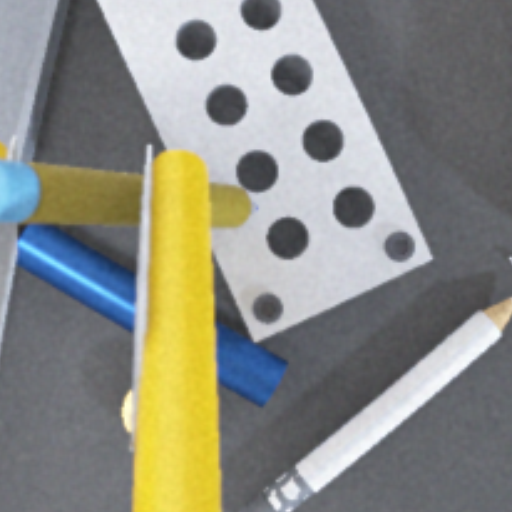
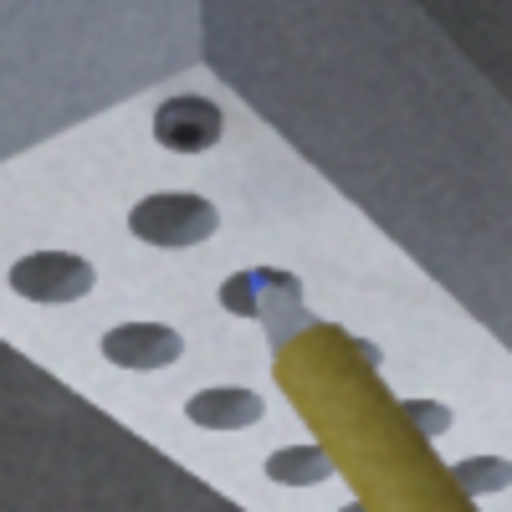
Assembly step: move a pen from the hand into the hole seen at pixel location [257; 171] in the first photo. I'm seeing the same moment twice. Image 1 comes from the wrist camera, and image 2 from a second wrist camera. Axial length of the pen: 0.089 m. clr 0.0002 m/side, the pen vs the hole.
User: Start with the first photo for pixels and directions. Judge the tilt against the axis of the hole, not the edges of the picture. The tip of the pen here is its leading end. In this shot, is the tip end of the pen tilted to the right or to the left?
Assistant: It's tilted to the right.
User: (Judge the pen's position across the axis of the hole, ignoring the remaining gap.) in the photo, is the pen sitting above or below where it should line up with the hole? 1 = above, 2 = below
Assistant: 2
